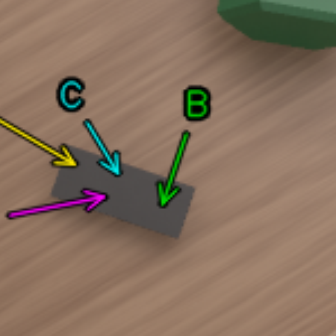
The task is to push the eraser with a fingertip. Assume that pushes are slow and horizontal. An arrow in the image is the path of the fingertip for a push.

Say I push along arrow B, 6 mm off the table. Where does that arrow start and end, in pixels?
From [186, 133] to [162, 203]

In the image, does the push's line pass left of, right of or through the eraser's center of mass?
Right of it

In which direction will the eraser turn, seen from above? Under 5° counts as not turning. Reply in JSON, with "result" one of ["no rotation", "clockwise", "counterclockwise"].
{"result": "clockwise"}
